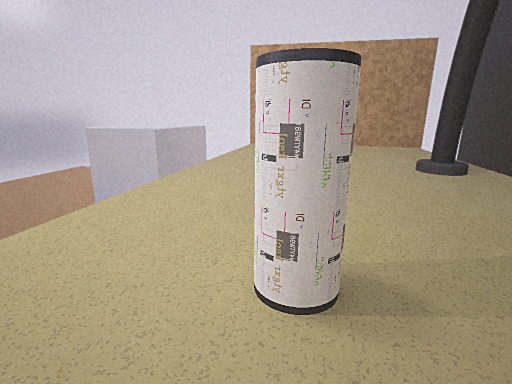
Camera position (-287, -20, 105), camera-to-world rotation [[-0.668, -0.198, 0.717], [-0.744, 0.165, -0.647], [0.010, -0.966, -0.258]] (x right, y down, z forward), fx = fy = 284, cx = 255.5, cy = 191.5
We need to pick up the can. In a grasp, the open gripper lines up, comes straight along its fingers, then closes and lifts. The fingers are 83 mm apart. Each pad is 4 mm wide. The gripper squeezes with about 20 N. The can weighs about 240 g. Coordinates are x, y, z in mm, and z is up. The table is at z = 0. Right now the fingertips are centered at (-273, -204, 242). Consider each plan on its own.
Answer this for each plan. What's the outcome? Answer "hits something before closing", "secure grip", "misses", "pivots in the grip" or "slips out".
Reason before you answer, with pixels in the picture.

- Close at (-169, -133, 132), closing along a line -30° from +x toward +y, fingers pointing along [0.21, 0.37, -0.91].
Open fingertips: (252, 75) and (293, 47)
Their height above the table: 132 mm
Way in: clear.
The fingers overlap it by 4 mm from their tips.
They meet a corner or a slope.
That's too steep for friction to hold.
Answer: slips out

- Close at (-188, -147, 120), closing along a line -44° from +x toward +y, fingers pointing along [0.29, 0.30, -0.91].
Open fingertips: (327, 76) and (301, 93)
Their height above the table: 120 mm
Way in: clear.
The fingers overlap it by 16 mm from their tips.
Width at the pads: 51 mm
Once gripped, the pads press on it head-on.
Weight: about 240 g
Center of mass: (300, 185)
The pads can hold that.
Answer: secure grip

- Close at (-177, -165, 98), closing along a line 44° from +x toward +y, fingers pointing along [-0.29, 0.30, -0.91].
Open fingertips: (244, 128) and (381, 130)
Their height above the table: 98 mm
Way in: clear.
The fingers overlap it by 21 mm from their tips.
They meet a corner or a slope.
That's too steep for friction to hold.
Answer: slips out
